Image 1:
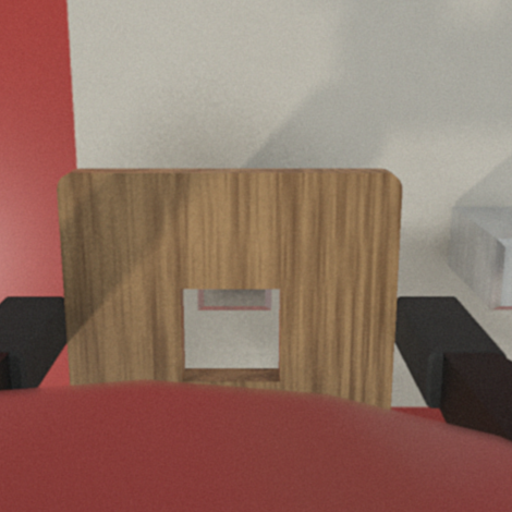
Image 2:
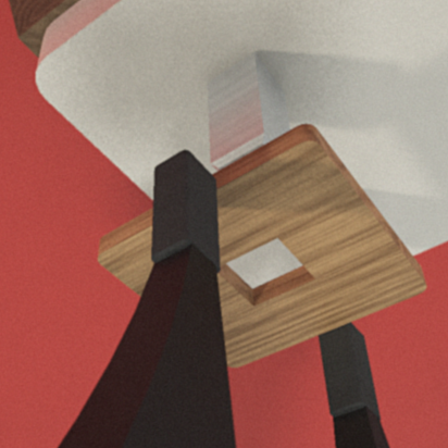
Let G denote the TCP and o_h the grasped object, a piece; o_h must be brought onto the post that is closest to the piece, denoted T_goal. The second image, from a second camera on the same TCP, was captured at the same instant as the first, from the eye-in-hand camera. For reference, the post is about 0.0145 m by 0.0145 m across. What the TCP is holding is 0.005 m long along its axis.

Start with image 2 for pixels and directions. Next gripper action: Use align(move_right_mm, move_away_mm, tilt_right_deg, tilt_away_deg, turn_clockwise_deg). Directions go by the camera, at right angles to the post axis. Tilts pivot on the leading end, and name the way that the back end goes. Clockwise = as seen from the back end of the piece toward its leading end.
align(-0.1, 0.0, 0, 0, 0)
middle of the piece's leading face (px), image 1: (231, 324)
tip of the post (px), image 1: (234, 276)
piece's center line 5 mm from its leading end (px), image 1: (230, 336)
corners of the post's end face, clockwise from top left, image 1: (203, 247), (265, 247), (265, 306), (204, 306)
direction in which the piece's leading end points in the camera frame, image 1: [0.00, -0.25, 0.97]
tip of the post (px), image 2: (254, 172)
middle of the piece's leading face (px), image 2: (263, 256)
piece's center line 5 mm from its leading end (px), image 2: (265, 274)
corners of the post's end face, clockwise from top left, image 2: (218, 168), (262, 143), (289, 175), (246, 198)
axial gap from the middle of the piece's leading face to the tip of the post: 26 mm
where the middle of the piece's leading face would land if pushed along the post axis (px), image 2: (254, 172)
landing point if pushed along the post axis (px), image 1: (234, 276)
